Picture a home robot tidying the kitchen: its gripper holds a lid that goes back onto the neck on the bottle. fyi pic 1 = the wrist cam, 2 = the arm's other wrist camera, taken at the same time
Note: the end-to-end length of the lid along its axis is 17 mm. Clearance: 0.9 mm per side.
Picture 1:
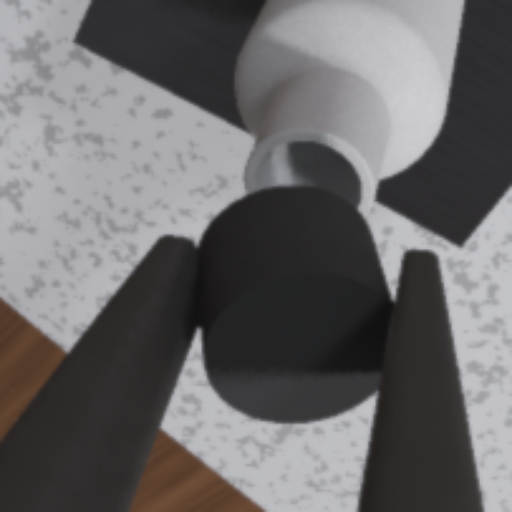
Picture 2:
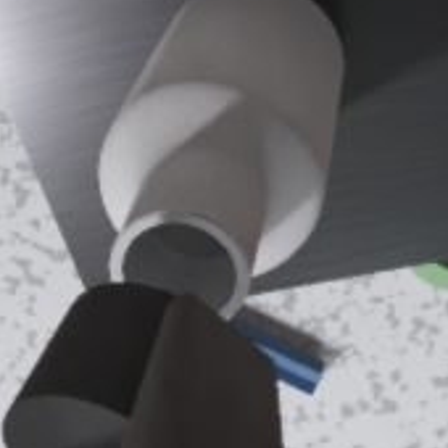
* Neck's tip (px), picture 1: (308, 187)
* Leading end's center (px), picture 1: (284, 259)
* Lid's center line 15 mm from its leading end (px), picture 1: (301, 341)
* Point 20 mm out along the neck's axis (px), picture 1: (278, 280)
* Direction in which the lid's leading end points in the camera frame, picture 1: [-0.22, -0.68, 0.70]
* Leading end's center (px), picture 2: (155, 352)
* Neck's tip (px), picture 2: (178, 274)
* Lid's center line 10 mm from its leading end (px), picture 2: (121, 418)
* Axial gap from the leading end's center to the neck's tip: 16.6 mm
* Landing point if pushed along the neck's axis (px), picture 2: (180, 277)
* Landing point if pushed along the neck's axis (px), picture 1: (309, 184)

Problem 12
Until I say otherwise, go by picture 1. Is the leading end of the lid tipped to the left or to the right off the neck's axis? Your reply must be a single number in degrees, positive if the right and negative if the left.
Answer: -17
